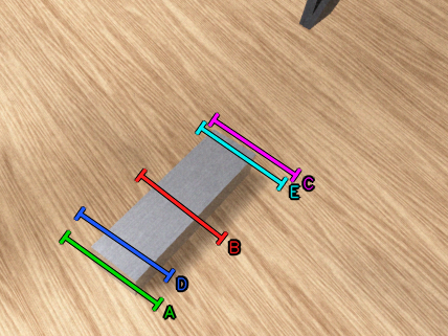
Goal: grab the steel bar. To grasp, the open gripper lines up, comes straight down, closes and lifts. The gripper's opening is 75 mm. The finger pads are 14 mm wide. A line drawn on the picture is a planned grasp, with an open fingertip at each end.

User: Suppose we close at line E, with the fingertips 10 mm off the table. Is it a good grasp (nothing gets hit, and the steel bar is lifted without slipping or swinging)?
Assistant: No
